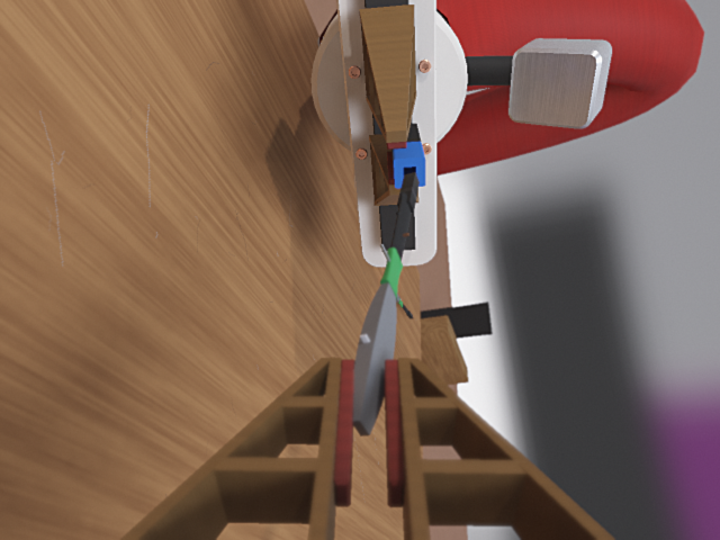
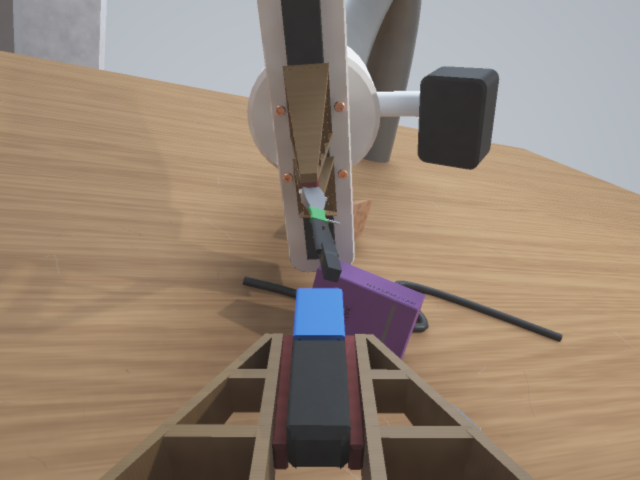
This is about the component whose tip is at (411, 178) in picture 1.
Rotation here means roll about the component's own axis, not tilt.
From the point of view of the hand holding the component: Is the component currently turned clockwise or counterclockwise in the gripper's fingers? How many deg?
23° counterclockwise
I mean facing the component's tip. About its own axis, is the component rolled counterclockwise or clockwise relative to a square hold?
Clockwise
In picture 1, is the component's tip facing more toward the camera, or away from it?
Away
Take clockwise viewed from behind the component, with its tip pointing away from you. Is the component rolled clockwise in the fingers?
No
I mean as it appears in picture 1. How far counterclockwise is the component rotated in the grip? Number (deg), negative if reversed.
23
